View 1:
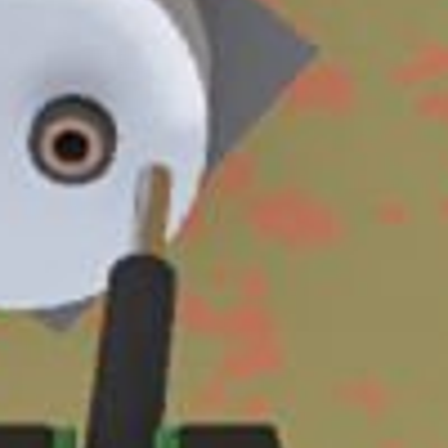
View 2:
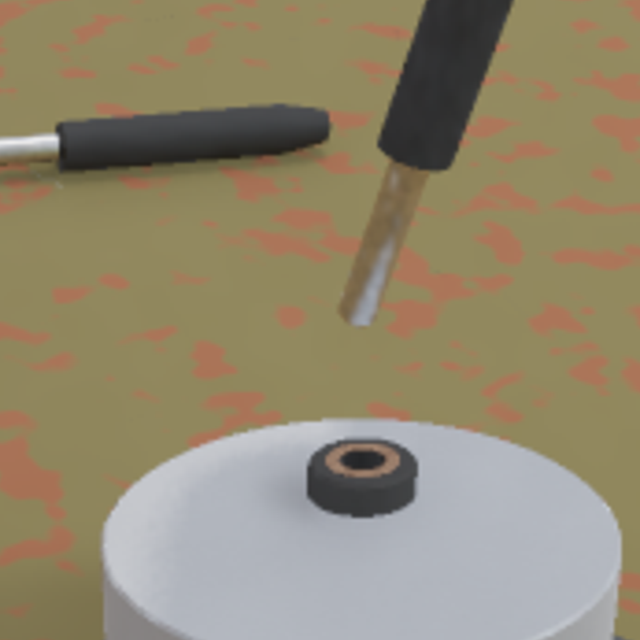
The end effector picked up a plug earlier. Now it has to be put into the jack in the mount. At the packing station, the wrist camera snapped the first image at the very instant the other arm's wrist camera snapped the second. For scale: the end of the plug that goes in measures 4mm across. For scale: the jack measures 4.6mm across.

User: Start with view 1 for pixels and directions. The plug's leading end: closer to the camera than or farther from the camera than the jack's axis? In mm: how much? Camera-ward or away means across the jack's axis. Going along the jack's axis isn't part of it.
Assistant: Closer, 2.8 mm
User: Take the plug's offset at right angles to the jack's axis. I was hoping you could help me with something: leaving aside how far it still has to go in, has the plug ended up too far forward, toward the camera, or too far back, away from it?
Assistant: forward
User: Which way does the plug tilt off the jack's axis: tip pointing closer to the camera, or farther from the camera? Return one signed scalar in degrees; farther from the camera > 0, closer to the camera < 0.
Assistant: -17
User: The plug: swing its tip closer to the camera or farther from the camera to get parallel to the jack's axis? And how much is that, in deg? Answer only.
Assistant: Farther, 17 degrees
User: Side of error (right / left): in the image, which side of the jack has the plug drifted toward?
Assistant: Right
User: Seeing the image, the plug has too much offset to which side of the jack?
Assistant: The right
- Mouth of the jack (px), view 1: (71, 146)
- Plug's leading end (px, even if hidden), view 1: (155, 173)
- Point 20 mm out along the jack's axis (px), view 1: (55, 213)
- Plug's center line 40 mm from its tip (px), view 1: (124, 429)
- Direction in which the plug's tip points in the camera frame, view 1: [0.09, -0.69, 0.72]
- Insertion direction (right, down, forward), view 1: [0.06, -0.45, 0.89]
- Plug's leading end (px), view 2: (354, 320)
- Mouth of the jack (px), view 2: (362, 460)
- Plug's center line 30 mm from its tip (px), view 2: (458, 31)
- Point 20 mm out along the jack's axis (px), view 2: (369, 270)
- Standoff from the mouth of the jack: 10.3 mm
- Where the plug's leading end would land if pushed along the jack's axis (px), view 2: (351, 412)
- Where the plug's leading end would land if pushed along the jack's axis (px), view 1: (159, 140)
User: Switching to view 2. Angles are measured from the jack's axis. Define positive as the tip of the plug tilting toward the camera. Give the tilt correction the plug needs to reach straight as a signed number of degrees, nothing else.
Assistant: 2
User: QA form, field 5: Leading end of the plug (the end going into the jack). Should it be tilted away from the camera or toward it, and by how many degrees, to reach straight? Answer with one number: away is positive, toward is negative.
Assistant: -2°
